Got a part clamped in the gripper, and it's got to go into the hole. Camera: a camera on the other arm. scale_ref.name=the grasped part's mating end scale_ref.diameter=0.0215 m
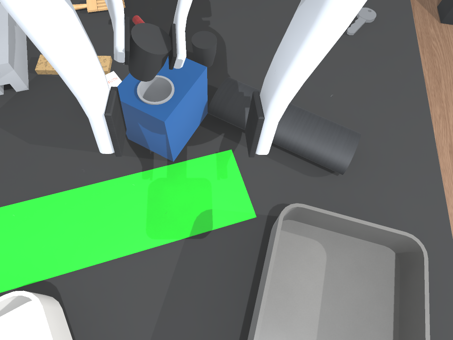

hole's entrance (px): [155, 89]
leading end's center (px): [142, 71]
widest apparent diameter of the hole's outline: 33 px
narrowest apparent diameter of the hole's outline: 25 px
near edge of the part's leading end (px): [144, 81]
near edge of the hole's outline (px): [158, 101]
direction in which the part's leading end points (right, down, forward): [-0.43, 0.44, 0.79]
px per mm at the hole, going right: 1.5
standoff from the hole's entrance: 20.5 mm
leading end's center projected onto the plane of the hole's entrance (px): [148, 93]

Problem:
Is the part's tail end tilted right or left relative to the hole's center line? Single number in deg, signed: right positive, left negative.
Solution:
22.7

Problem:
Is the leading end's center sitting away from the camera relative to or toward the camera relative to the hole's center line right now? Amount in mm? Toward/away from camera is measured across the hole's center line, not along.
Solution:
2.5 mm toward

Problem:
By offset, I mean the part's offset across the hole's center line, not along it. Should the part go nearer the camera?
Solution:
No

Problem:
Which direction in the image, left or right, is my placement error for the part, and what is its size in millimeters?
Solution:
Left, 5.6 mm

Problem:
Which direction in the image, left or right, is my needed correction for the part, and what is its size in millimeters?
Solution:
Right, 5.6 mm
